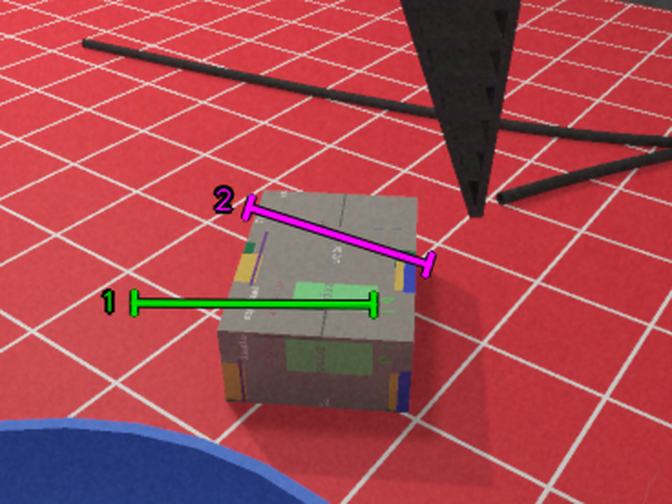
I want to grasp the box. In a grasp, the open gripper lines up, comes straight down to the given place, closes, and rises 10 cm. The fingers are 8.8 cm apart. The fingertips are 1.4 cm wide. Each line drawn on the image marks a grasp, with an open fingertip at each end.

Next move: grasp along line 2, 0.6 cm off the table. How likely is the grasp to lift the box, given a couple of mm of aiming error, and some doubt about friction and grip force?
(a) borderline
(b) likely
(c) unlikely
c
